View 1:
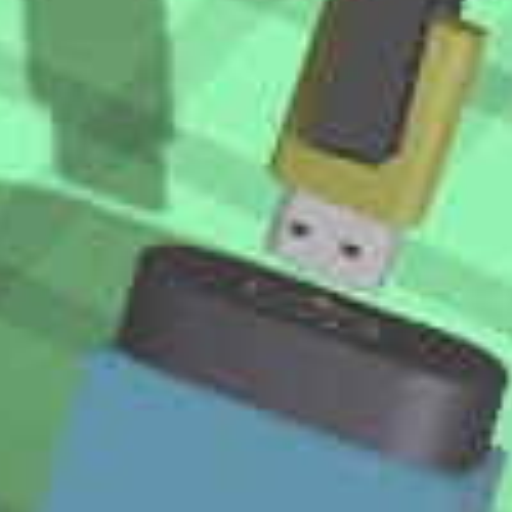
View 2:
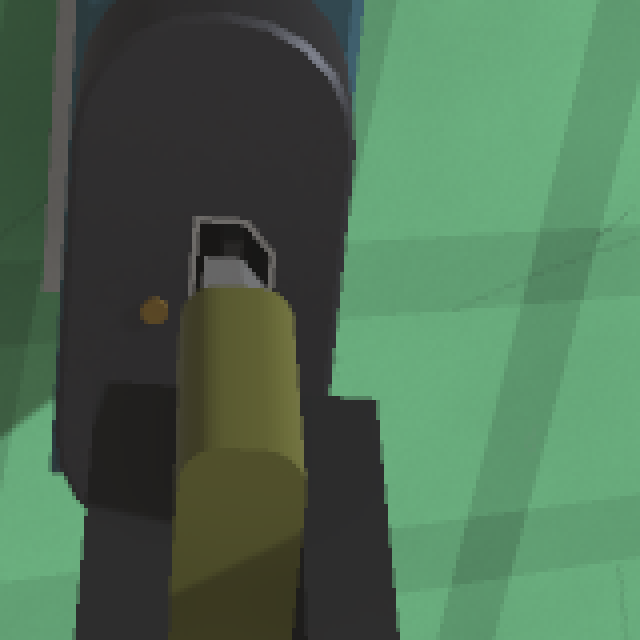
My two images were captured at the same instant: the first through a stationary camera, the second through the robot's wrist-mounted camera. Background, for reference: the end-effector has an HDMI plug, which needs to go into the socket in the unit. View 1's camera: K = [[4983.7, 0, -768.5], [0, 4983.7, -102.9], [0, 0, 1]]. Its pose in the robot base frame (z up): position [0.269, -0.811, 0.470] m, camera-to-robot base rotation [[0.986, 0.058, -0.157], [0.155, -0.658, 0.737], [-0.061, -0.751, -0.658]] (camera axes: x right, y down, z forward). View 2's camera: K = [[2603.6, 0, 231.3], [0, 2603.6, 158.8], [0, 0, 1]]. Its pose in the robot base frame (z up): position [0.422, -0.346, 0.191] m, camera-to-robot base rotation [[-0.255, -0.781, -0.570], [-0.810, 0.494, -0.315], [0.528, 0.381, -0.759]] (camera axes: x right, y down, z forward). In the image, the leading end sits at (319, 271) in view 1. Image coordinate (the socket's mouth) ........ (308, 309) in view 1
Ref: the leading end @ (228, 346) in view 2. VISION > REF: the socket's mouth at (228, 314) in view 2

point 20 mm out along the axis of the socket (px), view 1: (356, 147)
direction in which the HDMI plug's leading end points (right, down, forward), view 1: [-0.26, 0.93, 0.25]
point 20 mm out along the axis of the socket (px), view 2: (229, 453)
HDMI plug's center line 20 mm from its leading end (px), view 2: (231, 480)
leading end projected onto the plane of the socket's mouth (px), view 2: (228, 315)
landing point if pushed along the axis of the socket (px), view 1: (307, 309)
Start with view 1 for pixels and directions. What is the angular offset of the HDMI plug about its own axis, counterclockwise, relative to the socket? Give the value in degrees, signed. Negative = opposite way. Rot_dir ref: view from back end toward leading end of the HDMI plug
0
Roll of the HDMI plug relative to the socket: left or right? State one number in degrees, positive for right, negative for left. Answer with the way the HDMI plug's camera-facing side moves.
0
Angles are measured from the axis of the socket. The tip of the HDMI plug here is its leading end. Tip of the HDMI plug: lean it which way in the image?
Right
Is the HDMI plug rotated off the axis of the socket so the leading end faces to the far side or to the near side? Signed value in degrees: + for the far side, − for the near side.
1
